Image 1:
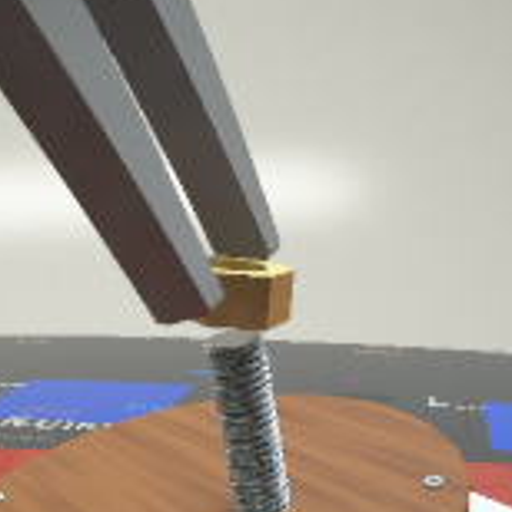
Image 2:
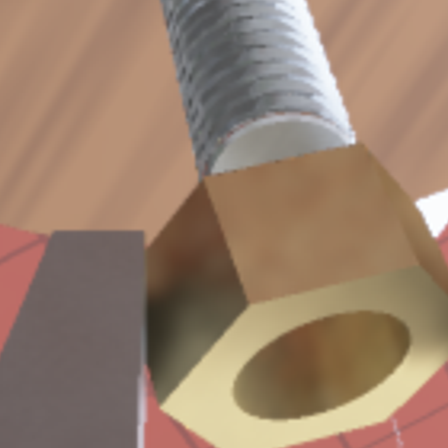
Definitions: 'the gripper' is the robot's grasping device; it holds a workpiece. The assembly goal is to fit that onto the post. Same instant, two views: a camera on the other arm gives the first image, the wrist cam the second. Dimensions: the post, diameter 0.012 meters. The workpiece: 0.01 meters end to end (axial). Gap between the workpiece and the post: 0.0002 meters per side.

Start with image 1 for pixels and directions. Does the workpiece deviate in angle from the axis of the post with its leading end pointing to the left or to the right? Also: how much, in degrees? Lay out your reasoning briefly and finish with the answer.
Leading end at [232, 317]
10 mm back along its center line: [235, 266]
If it were straight, that would be at [222, 267]
The difference has a component of 13.6 px to the right
At about 5.33 px/mm, that's 13.6 / 5.33 = 2.6 mm
Its rear end leans asin(2.6 / 10) = 15° that way, so its leading end points to the left
Answer: 15 degrees left
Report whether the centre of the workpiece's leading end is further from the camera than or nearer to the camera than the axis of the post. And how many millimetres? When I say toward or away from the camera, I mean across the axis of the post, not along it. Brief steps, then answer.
Image 1: leading end at [232, 317], post at [232, 337]
Image 2: leading end at [273, 241], post at [282, 180]
Let g be the gap along the axis, d the offset away from image 1's camera, and s the offset to the right in image 1
s ≈ 0.7 mm
In image 1 it looks 3.7 mm out along the axis: 0.96 g + 0.27 d = 3.7
In image 2 it looks -1.8 mm across the axis (right is positive): 0.96 d + 0.27 s = -1.8
Solving: g = 4.4 mm, d = -2.1 mm
Answer: 2.1 mm nearer
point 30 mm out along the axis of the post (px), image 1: [201, 186]
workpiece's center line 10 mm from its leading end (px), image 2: [321, 364]
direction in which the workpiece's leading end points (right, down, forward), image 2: [-0.27, -0.66, 0.70]
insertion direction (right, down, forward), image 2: [-0.13, -0.51, 0.85]
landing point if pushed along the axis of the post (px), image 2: [261, 199]
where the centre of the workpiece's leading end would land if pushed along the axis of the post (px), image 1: [236, 339]
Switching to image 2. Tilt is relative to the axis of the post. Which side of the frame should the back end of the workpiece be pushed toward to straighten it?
Left
